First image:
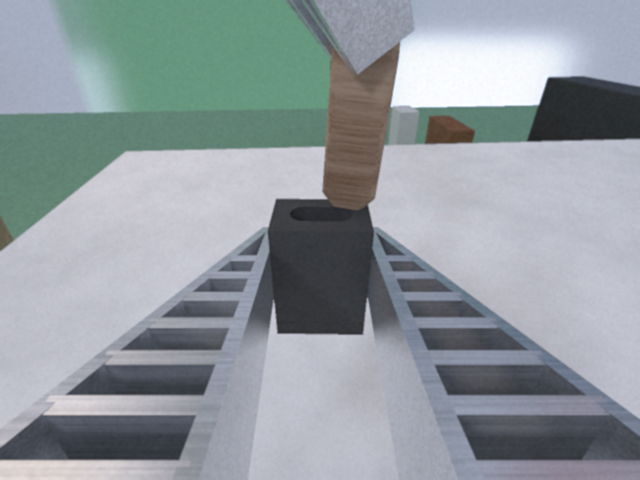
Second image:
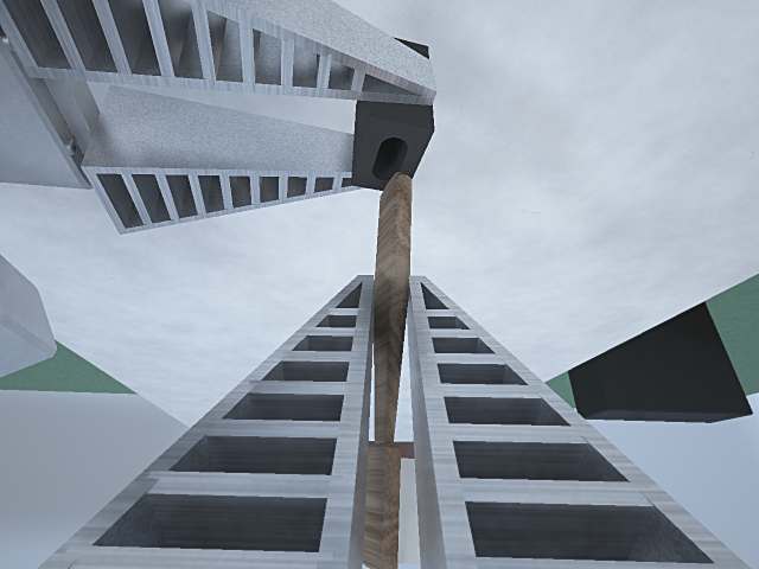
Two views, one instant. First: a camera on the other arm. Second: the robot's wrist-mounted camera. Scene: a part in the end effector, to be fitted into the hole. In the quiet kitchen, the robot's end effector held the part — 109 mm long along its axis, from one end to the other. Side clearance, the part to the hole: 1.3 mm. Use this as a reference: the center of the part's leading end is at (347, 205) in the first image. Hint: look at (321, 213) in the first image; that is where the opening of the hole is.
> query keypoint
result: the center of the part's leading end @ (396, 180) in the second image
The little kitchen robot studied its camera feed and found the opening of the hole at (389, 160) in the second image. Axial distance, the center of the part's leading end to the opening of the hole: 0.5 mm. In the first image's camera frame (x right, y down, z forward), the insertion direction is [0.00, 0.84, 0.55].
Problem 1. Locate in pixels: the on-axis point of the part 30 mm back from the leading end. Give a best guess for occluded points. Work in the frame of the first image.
(359, 104)
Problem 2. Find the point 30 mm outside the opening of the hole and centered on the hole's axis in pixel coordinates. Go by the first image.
(321, 109)
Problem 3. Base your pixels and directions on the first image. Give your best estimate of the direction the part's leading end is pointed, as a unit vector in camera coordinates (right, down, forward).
[-0.05, 0.82, 0.57]
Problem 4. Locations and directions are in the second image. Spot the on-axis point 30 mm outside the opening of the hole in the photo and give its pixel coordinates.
(389, 237)
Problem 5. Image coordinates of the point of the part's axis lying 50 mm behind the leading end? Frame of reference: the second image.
(389, 318)
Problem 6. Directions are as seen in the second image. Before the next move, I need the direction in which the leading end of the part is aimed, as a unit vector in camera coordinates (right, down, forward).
[0.06, -0.90, 0.44]
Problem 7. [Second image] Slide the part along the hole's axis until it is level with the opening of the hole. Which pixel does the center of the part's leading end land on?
(396, 179)
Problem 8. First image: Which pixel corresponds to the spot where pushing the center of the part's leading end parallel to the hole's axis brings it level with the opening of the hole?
(347, 206)
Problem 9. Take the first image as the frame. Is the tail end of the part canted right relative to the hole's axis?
Yes
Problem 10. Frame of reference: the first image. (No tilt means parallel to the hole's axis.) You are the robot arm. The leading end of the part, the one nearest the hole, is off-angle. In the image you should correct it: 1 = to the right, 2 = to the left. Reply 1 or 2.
1
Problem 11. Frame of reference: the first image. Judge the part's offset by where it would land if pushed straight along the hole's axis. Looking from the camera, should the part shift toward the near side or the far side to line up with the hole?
Near side
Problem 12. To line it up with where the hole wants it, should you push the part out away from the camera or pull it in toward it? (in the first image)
Pull in
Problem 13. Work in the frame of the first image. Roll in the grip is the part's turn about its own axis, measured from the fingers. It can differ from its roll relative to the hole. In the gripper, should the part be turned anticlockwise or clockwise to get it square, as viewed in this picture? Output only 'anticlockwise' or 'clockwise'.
anticlockwise
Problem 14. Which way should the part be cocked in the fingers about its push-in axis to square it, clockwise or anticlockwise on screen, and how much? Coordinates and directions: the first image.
anticlockwise, 26°
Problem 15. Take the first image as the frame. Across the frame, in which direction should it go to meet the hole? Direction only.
left
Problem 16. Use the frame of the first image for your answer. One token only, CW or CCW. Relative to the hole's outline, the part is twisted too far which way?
CW
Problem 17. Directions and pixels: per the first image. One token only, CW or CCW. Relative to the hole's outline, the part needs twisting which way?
CCW
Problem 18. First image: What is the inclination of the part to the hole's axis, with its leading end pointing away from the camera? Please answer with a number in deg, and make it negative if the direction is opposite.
1
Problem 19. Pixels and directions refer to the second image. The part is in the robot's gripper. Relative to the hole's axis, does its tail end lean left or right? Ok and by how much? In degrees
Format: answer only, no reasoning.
Left, 2 deg
